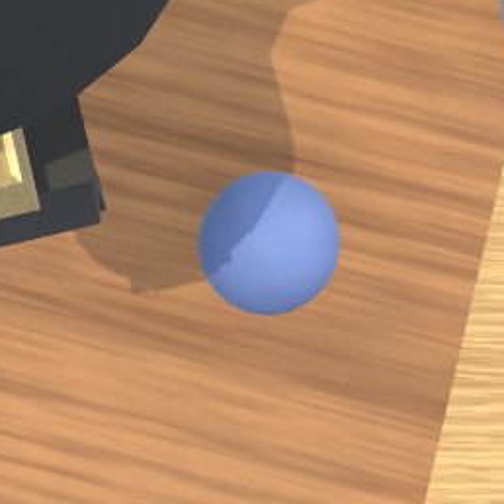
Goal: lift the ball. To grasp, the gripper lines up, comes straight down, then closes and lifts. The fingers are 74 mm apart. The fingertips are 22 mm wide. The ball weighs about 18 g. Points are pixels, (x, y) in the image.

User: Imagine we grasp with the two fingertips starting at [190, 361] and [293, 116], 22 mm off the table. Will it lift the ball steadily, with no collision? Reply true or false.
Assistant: true
